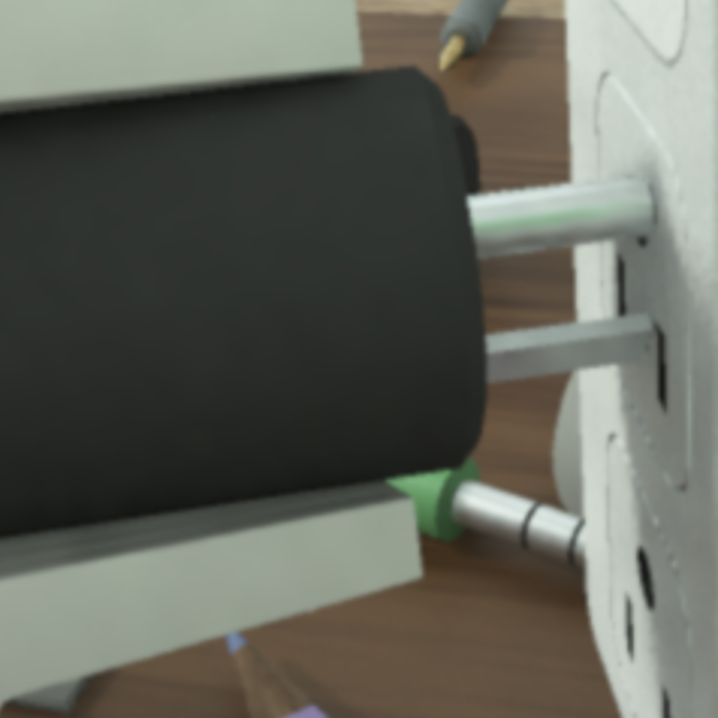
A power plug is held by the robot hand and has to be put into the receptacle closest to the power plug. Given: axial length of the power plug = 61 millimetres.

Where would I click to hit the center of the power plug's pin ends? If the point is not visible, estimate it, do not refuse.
(640, 239)
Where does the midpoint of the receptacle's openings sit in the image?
(639, 275)
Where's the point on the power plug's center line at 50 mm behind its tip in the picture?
(13, 322)
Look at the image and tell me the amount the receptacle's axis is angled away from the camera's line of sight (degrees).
77 deg
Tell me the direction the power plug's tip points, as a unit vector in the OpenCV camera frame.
[0.98, -0.11, 0.15]
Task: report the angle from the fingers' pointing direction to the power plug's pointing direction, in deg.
12 deg
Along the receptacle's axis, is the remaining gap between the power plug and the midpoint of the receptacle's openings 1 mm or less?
Yes
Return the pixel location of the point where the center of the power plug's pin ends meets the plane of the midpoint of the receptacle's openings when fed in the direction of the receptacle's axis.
(642, 239)
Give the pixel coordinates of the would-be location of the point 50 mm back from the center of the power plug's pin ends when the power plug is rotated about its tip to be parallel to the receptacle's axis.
(13, 322)
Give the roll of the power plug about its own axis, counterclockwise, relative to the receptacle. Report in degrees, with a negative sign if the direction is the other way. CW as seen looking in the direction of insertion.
-35
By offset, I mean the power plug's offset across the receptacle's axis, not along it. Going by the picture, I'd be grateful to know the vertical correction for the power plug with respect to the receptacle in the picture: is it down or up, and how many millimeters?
Down, 2.9 mm
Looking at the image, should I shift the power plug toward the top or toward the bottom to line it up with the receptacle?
Shift it toward the bottom of the image.
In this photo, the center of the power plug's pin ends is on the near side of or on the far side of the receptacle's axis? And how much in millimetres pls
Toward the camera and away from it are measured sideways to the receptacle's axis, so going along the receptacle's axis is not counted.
Near side, 2.9 mm
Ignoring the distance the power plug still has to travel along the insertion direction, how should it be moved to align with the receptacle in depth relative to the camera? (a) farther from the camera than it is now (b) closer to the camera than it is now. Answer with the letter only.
a
